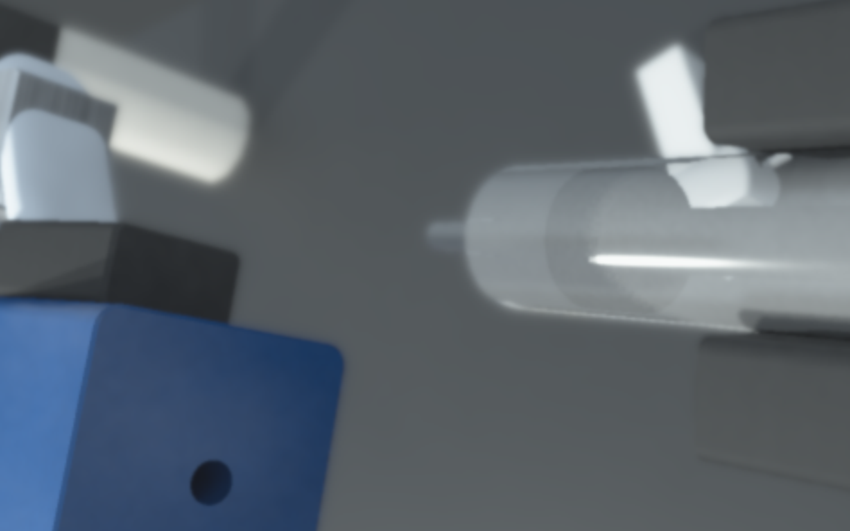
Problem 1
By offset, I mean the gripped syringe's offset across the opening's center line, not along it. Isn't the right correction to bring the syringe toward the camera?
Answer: Yes
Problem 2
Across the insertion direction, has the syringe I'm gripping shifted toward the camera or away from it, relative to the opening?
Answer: It has shifted away from the camera.
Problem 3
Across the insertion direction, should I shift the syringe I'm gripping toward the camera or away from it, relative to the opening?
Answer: I should shift it toward the camera.
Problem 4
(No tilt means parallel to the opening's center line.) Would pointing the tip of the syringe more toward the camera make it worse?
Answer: Yes
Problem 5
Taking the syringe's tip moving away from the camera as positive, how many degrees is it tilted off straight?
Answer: -4°
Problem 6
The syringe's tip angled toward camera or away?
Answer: toward
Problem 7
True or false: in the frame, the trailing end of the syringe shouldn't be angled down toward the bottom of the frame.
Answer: True
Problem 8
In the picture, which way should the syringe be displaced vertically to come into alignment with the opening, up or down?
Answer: Down
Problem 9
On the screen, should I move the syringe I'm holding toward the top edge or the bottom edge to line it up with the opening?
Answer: bottom
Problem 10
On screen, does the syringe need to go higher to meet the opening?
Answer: No
